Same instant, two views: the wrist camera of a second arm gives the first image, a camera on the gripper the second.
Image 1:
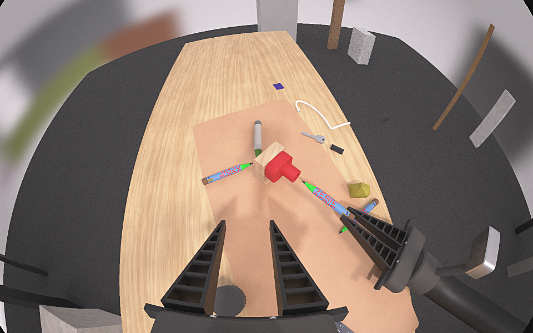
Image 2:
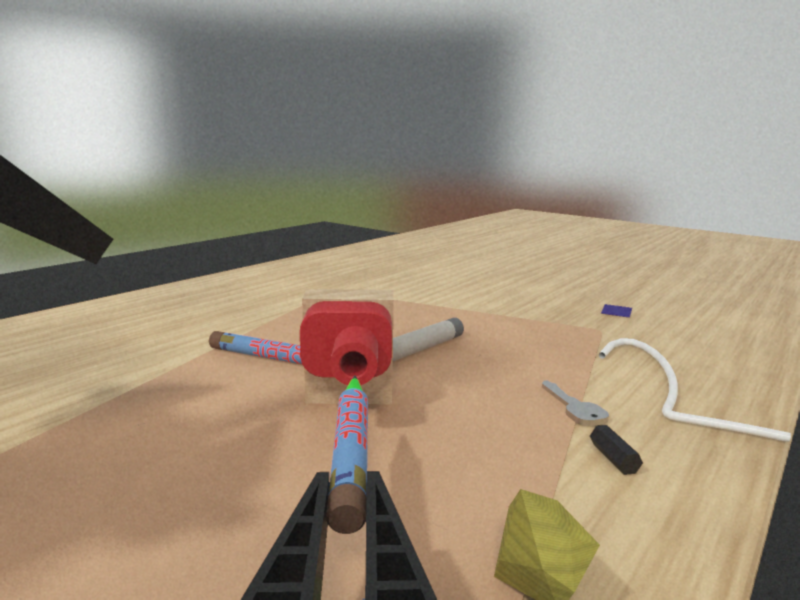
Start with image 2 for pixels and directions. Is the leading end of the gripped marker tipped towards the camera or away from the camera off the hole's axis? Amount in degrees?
towards, 1°
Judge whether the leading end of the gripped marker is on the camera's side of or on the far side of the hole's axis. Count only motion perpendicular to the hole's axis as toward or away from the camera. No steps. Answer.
far side
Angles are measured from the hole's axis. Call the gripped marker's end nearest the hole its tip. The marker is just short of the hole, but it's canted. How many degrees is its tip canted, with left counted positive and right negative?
+2°
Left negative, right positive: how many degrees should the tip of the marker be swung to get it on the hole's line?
2°
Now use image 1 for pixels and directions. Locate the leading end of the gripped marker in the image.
(301, 180)
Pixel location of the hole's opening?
(296, 176)
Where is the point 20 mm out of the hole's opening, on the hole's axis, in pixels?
(306, 184)
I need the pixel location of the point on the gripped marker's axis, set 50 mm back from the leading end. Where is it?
(327, 199)
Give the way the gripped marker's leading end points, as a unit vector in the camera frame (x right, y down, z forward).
[-0.74, -0.56, 0.36]
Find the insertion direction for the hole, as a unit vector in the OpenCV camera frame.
[-0.72, -0.57, 0.39]
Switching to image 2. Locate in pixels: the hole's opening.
(353, 364)
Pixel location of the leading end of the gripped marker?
(355, 376)
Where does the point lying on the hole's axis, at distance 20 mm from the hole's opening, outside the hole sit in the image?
(351, 382)
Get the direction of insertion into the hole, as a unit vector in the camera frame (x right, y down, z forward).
[-0.02, -0.29, 0.96]
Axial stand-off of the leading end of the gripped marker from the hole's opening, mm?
10.4 mm
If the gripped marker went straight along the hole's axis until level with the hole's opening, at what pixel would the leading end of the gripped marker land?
(356, 367)
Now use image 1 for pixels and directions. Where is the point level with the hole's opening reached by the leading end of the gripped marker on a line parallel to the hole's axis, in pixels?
(296, 176)
